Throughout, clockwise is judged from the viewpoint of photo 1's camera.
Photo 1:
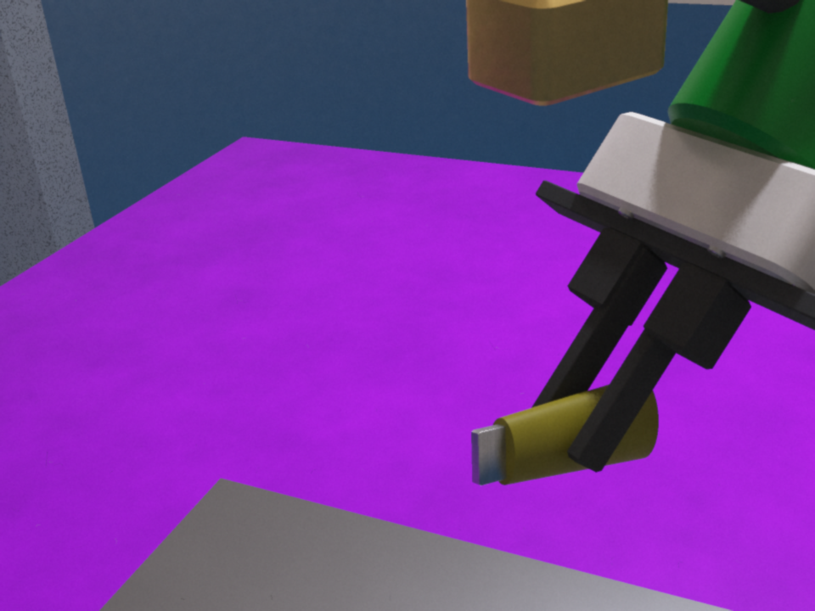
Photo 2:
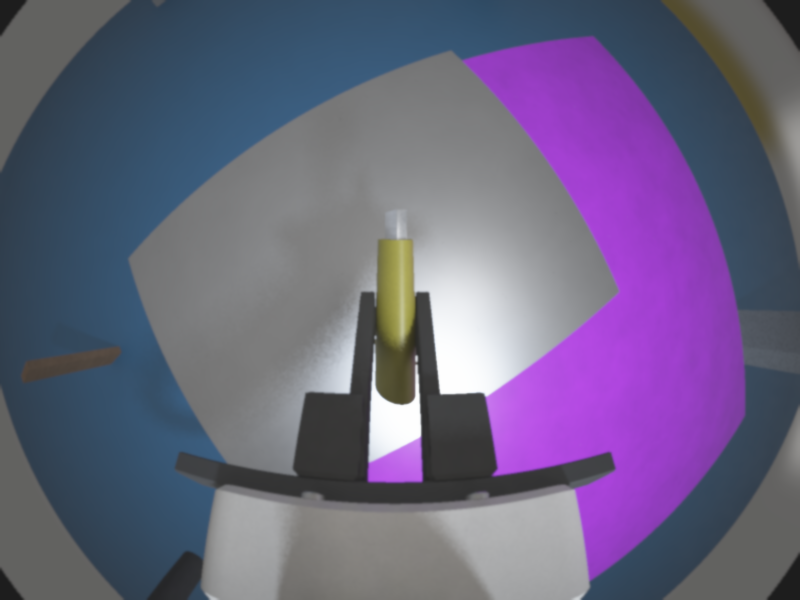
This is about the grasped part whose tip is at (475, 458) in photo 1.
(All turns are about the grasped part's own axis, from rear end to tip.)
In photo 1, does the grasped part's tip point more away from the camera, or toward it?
toward

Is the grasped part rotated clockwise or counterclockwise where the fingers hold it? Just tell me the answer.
counterclockwise

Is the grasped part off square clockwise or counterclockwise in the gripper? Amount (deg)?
counterclockwise, 16°
